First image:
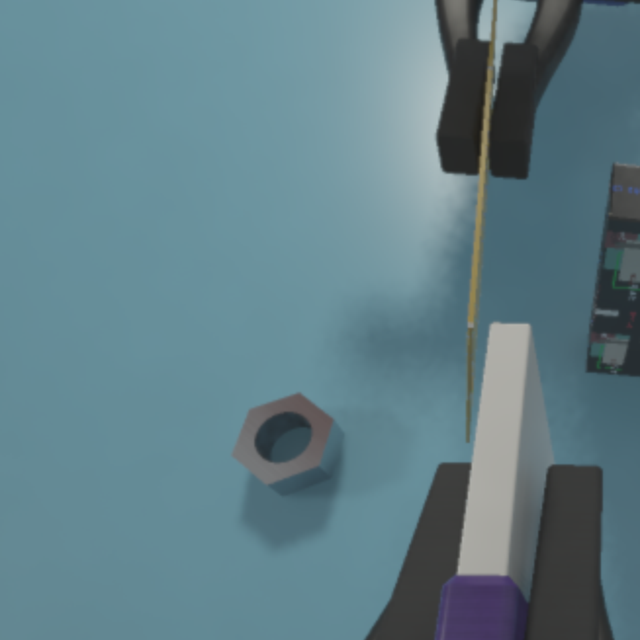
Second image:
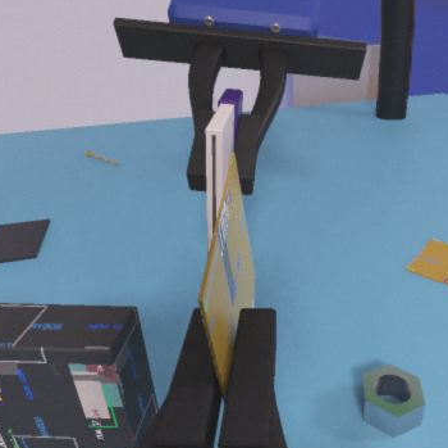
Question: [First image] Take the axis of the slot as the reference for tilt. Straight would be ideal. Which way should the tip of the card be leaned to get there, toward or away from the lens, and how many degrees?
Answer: Toward the lens, 2.2°

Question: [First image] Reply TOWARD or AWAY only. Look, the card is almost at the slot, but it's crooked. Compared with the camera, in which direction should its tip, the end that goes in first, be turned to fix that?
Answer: TOWARD

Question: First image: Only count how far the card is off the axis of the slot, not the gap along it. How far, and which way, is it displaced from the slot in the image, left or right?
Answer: 12 mm left

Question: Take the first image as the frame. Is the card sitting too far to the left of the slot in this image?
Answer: Yes

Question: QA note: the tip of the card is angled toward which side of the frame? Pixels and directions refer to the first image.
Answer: Right

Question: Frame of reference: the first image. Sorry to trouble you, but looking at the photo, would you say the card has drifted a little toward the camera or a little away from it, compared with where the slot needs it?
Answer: away
